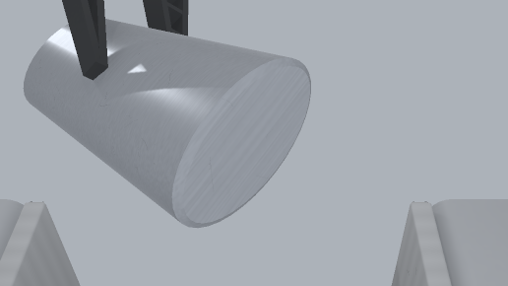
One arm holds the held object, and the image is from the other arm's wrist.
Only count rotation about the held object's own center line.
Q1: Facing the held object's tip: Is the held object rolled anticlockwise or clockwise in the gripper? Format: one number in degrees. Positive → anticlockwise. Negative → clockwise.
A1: -17
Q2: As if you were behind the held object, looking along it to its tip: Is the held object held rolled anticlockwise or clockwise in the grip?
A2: Anticlockwise
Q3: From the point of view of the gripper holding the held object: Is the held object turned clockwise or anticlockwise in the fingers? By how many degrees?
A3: Anticlockwise, 17°
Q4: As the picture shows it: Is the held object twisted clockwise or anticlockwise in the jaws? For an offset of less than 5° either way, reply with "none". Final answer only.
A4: Clockwise
